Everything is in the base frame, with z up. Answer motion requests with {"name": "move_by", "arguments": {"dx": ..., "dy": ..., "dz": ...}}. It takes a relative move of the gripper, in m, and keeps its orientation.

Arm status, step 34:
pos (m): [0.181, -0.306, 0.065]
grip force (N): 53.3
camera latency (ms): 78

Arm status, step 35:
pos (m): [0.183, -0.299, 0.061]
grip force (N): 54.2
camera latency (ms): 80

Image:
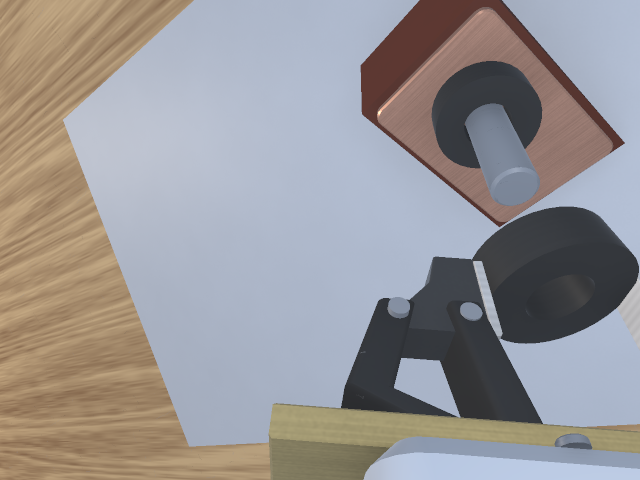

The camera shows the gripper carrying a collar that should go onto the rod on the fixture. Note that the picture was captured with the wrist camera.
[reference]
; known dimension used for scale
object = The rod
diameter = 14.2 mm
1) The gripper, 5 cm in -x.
{"name": "move_by", "arguments": {"dx": -0.050, "dy": 0.000, "dz": 0.000}}
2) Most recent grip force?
54.2 N
